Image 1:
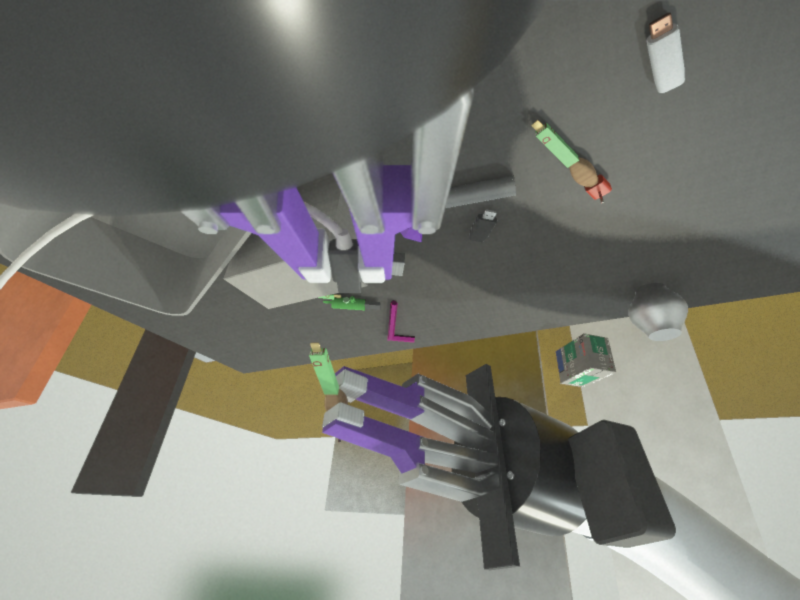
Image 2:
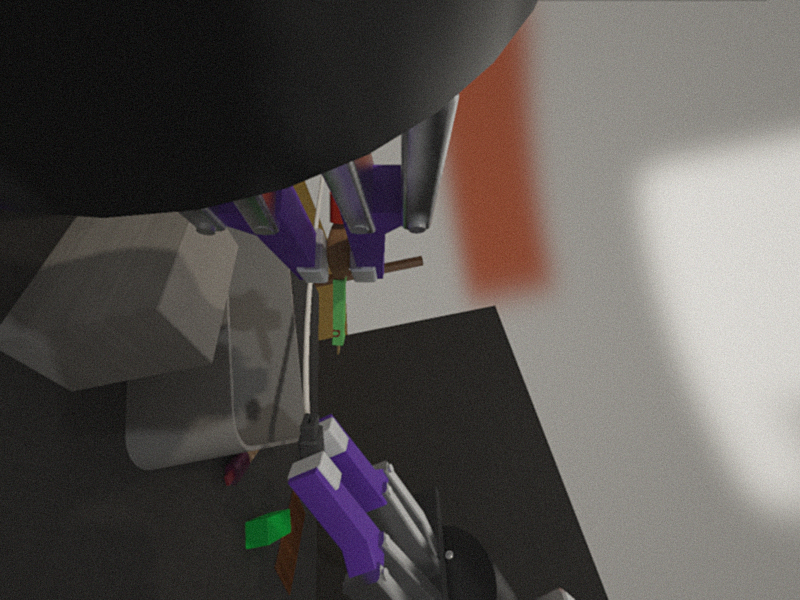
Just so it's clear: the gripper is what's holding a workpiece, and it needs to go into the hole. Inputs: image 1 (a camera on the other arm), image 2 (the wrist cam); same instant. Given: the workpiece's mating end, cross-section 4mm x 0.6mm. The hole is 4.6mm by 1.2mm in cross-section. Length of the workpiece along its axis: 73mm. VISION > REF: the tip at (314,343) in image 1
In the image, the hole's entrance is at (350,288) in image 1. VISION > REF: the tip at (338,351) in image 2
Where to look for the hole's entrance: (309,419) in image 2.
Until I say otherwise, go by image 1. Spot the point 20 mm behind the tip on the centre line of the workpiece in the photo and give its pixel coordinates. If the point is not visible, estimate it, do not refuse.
(324,369)
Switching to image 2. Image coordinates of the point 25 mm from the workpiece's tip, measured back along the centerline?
(339,304)
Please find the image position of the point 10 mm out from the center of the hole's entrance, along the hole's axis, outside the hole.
(307,401)
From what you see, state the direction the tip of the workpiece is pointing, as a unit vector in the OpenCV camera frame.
[-0.09, 0.88, 0.47]
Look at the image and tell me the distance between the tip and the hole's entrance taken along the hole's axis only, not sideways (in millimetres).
24.3 mm
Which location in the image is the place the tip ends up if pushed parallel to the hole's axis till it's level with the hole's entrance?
(340,395)
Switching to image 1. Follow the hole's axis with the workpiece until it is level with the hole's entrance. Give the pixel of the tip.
(304,307)
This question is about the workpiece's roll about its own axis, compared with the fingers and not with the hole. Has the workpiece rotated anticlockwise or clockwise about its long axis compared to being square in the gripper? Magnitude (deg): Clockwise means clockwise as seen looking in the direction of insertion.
Can't tell exactly from this view: probably between 6° clockwise and 22° anticlockwise. A closer look or another angle would help.
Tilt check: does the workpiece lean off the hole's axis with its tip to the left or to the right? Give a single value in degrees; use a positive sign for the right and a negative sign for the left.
-4
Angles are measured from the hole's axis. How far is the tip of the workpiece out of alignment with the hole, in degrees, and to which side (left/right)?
4 degrees, left
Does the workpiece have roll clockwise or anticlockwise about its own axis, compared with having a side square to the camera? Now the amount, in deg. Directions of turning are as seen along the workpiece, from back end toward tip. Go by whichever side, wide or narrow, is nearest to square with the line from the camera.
Unclear from this view: probably between 10° anticlockwise and 46° anticlockwise. I'd look again from closer, or from another side.
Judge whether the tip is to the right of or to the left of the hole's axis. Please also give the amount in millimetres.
Left, 20.0 mm
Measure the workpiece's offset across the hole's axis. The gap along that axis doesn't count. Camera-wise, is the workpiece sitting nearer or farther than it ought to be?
nearer
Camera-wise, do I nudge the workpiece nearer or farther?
farther
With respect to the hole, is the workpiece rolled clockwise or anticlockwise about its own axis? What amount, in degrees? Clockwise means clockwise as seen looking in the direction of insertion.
Unclear from this view: probably between 7° clockwise and 21° anticlockwise. A closer look or another angle would help.
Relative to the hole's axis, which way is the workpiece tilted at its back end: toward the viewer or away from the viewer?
Toward
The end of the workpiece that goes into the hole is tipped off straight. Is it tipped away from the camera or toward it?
away
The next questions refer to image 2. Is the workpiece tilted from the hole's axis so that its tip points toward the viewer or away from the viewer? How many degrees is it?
Away, 6°
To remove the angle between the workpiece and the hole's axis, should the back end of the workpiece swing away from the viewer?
Yes
